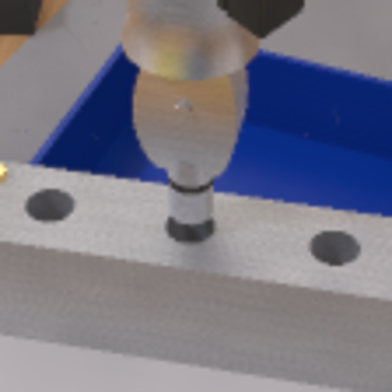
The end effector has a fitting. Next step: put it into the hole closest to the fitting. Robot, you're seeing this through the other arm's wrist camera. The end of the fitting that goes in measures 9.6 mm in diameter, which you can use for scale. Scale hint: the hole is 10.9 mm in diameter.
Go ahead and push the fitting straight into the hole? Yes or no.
Yes. It's lined up and straight, so guide it straight in.
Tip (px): x=191, y=210
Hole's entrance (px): x=190, y=226
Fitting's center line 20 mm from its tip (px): x=190, y=133
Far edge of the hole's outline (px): x=190, y=209
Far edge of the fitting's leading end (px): x=190, y=195
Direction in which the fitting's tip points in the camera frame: [-0.03, 0.58, 0.81]
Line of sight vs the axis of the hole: 48 degrees
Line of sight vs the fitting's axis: 48 degrees
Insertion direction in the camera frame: [-0.01, 0.59, 0.81]
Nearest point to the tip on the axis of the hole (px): x=190, y=210
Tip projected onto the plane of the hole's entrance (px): x=191, y=225
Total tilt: 1 degree
